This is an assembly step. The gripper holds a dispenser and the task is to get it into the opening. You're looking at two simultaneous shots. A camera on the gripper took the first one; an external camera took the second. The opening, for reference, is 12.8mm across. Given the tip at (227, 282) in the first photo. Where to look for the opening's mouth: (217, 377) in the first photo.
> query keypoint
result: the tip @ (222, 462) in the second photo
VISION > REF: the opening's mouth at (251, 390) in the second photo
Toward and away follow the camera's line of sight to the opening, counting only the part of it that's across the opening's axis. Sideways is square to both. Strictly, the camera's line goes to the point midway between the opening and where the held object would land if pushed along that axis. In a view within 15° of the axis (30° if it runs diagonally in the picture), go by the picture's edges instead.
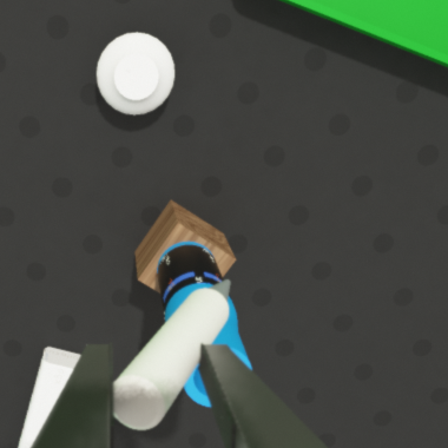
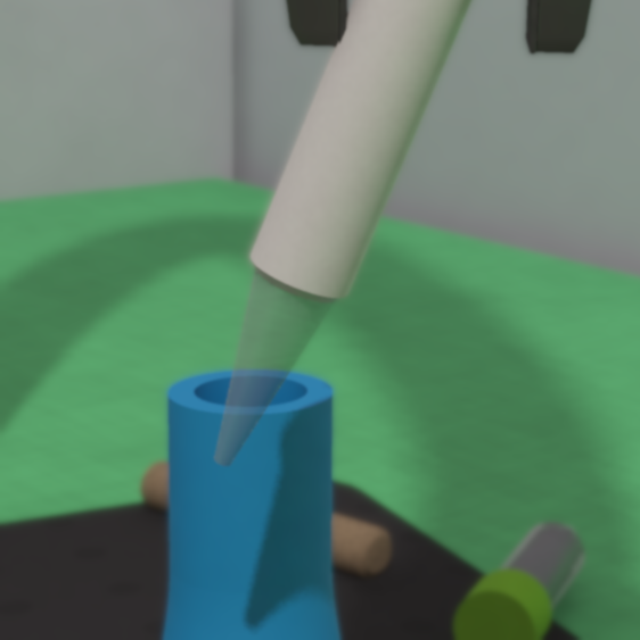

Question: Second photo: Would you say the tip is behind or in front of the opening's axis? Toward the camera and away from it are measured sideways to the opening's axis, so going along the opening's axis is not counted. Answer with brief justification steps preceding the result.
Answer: The second photo: tip at (222, 462), opening at (251, 390)
The first photo: tip at (227, 282), opening at (217, 377)
Let g be the gap along the axis, d the offset away from the second photo's camera, and s the offset to the right in the second photo
s ≈ -3.1 mm
In the second photo it looks -7.1 mm out along the axis: 0.96 g + 0.28 d = -7.1
In the first photo it looks -22.3 mm out along the axis: 0.49 g + 0.85 d - 0.19 s = -22.3
Solving: g = 0.6 mm, d = -27.2 mm
Final answer: In front
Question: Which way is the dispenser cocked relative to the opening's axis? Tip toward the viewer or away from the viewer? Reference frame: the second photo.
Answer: Away
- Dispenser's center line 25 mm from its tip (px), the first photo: (202, 315)
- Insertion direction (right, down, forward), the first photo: [0.02, -0.40, 0.92]
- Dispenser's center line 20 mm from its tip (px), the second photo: (295, 283)
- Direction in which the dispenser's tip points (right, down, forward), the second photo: [-0.40, 0.89, 0.22]
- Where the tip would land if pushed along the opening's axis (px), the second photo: (222, 466)
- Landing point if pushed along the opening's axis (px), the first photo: (227, 281)
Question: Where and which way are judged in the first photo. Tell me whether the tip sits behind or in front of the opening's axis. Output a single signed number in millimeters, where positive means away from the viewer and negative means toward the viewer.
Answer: -25.3
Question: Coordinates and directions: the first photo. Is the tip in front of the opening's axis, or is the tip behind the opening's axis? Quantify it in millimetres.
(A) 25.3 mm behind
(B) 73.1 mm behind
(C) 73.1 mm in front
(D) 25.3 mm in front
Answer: D
